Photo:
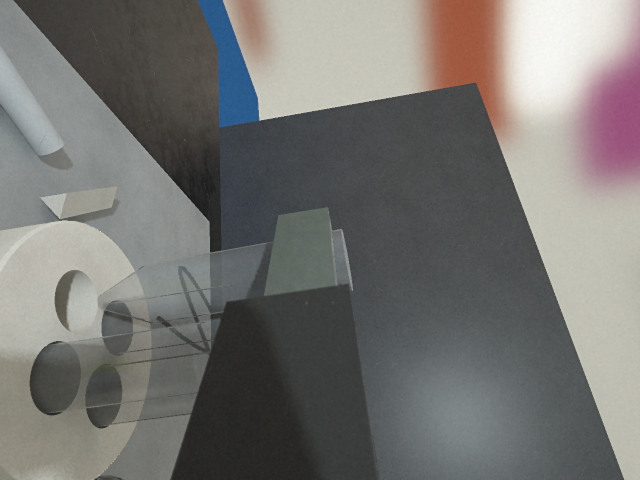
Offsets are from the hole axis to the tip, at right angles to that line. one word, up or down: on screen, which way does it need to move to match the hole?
up

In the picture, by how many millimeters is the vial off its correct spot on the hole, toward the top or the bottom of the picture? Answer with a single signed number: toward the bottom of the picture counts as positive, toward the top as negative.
+1.8 mm

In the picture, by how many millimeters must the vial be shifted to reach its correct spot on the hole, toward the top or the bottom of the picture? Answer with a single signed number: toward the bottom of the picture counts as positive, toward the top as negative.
-1.8 mm

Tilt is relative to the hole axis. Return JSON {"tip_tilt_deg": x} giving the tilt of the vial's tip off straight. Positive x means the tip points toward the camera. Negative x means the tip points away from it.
{"tip_tilt_deg": -2.6}

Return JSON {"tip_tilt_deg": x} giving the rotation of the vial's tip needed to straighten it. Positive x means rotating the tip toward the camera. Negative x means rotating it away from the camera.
{"tip_tilt_deg": 2.6}

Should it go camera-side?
Yes.

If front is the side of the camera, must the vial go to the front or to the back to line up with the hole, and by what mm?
To the front, 1.4 mm.

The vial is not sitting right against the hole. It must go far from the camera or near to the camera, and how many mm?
Near to the camera, by 1.4 mm.
